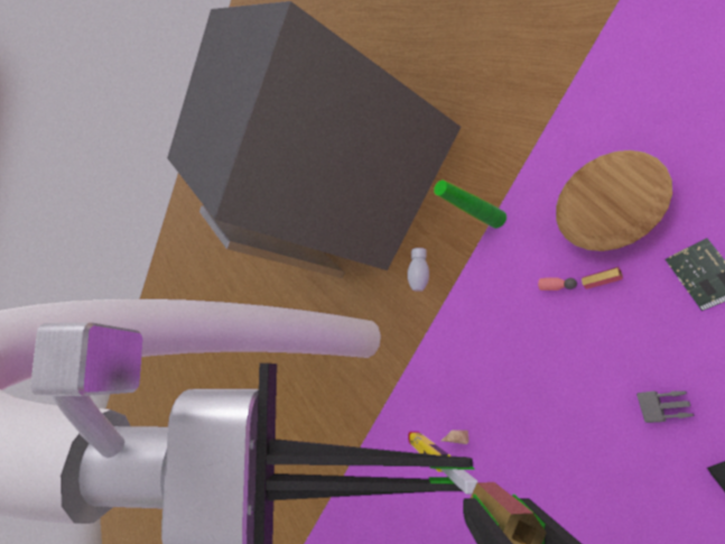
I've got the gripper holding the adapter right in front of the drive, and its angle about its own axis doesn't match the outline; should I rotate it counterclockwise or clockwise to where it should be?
Rotate it 27° counterclockwise.
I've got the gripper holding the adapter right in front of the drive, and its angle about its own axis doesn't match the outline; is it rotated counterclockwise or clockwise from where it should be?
It's rotated 27° clockwise from where it should be.
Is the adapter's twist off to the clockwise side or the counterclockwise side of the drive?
clockwise
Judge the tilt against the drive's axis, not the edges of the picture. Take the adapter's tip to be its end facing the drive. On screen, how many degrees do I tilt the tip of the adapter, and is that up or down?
2°, down
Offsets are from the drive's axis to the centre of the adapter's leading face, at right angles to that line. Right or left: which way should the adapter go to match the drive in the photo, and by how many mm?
Right, 3.8 mm
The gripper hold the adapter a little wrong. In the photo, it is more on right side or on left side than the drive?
Left side
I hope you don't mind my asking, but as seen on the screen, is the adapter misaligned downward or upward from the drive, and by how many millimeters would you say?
Upward, 4.2 mm
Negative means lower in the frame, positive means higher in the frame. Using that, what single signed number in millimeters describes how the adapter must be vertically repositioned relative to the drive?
-4.2 mm
